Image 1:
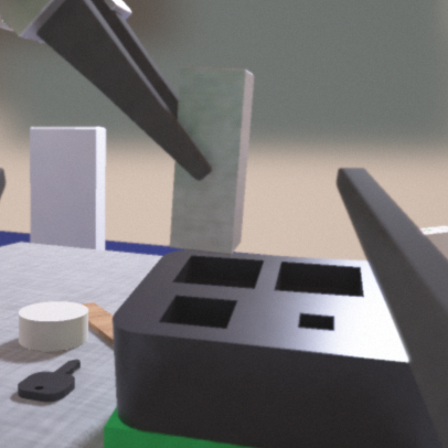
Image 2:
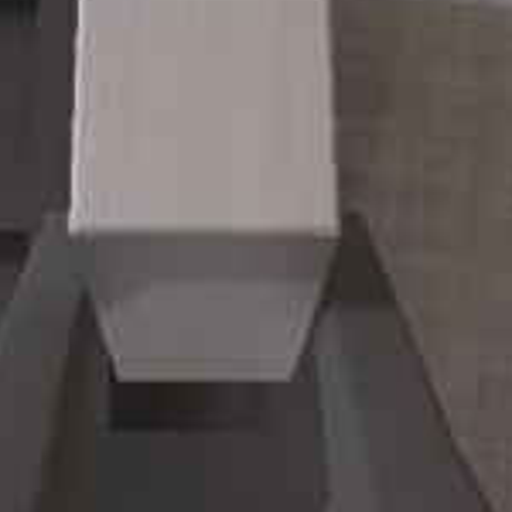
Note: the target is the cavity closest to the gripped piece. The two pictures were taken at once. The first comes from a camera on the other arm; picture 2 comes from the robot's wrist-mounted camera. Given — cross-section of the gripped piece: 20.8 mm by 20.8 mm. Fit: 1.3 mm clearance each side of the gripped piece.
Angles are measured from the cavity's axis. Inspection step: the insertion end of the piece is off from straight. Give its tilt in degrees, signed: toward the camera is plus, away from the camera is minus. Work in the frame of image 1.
6°
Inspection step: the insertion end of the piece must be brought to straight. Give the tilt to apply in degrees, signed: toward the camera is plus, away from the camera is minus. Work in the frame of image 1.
-6°
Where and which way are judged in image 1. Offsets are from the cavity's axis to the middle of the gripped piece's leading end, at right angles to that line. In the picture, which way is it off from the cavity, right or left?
right
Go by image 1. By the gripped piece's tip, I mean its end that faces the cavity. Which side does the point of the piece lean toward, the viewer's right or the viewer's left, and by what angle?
The viewer's left, 5°
